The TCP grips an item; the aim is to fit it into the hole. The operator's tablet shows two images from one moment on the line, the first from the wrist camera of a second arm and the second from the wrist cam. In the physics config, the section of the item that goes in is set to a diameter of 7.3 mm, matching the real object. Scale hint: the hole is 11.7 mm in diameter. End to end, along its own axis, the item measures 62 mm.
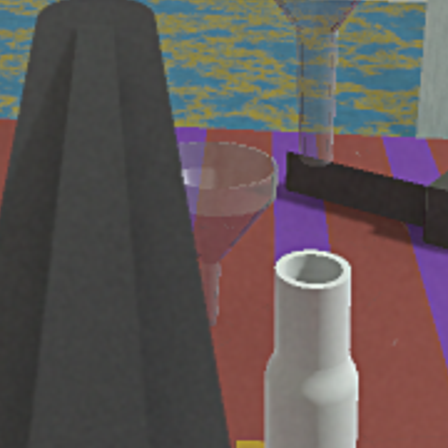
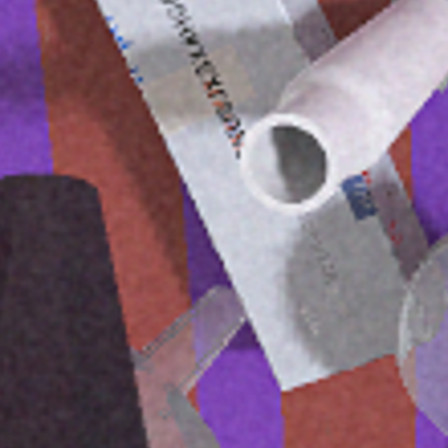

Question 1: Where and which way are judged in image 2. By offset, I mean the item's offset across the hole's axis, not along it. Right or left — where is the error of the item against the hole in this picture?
Right

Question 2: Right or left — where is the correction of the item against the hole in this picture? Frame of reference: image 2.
Left

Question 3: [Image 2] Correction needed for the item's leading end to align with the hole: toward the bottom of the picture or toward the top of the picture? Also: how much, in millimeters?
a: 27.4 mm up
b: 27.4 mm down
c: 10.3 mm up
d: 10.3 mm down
c

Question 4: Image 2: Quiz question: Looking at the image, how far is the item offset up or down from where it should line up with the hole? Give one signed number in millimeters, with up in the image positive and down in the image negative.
-10.3 mm
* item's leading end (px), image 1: (315, 159)
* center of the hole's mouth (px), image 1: (313, 268)
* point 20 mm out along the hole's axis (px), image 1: (314, 177)
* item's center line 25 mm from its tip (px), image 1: (316, 28)
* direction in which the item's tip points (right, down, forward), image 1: [0.05, 0.95, 0.32]
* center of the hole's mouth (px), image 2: (288, 164)
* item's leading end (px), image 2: (224, 308)
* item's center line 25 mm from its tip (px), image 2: (142, 394)
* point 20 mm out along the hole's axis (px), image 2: (243, 207)
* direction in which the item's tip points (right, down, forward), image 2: [0.47, -0.35, 0.81]
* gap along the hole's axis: 28.7 mm
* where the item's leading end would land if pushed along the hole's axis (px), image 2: (291, 233)
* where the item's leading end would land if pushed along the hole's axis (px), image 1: (313, 296)

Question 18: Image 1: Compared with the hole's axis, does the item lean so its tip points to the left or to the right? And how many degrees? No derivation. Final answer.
0°
